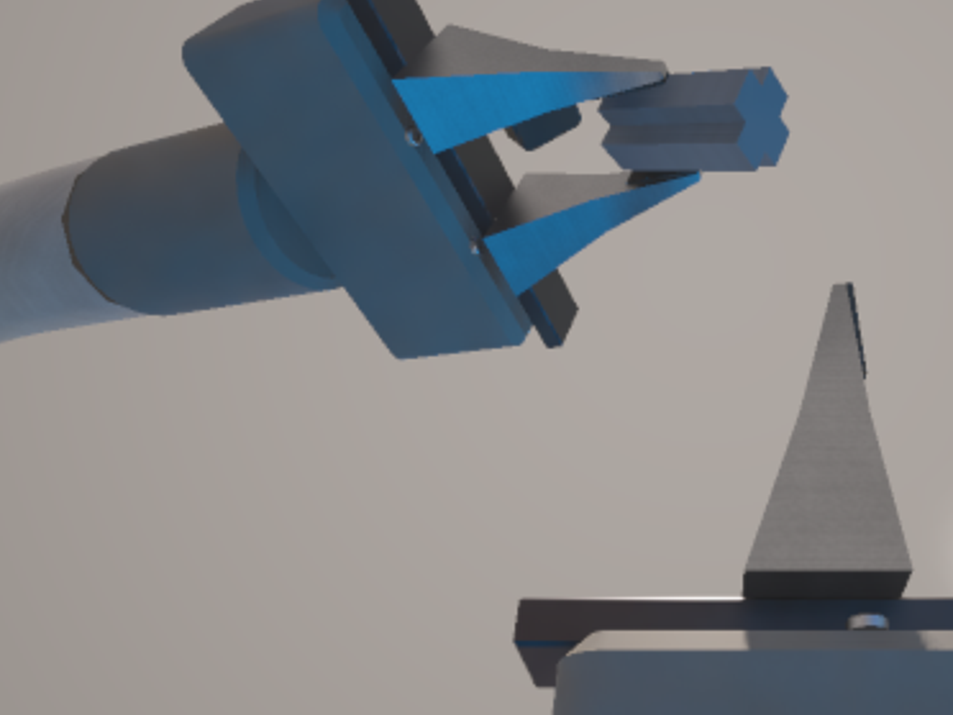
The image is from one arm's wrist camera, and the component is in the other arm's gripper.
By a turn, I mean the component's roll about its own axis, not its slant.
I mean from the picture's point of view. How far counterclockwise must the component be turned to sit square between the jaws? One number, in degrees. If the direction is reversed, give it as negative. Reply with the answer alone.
-19
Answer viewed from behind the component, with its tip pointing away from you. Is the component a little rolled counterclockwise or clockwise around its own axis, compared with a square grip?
clockwise
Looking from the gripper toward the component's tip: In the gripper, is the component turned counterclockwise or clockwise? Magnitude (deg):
clockwise, 19°
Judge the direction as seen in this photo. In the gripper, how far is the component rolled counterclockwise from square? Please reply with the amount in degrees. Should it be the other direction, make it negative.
+19
